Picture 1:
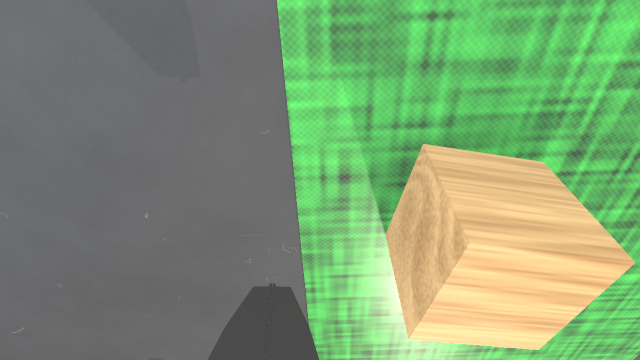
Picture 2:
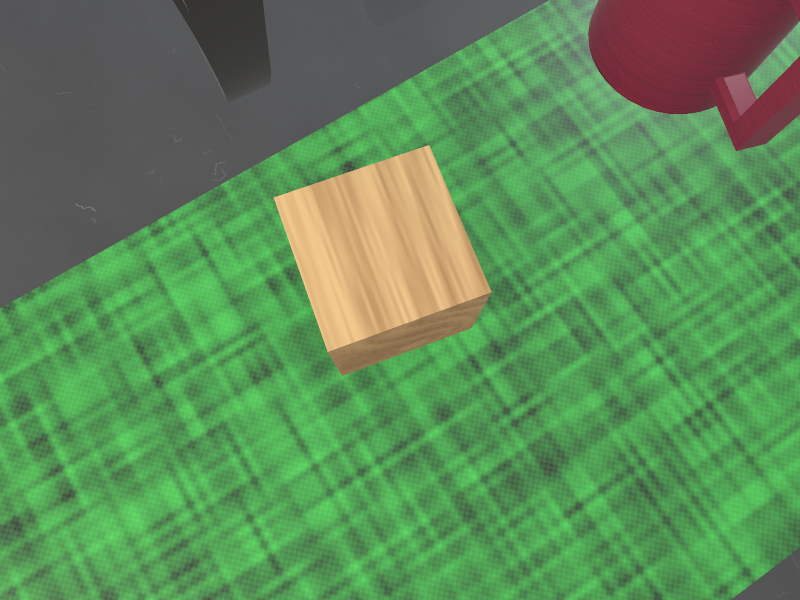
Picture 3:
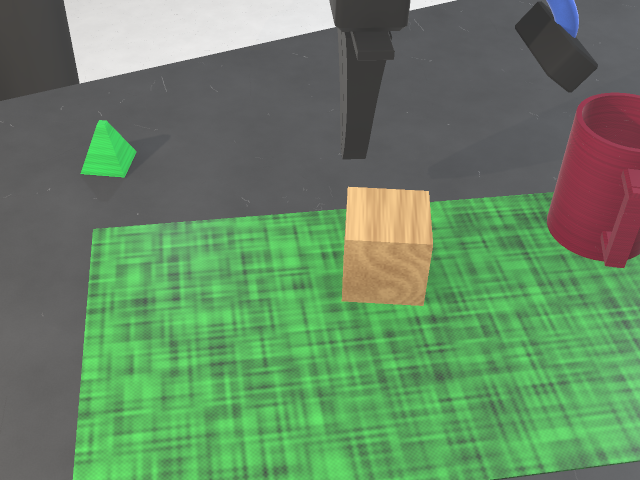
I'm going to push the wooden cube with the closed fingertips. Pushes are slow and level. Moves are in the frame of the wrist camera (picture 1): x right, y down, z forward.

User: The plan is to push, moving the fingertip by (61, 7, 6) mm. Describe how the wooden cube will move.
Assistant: It slides, and turns counterclockwise by about 25° (seen from above).

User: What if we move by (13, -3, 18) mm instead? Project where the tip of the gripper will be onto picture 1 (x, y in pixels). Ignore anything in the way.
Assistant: (309, 275)
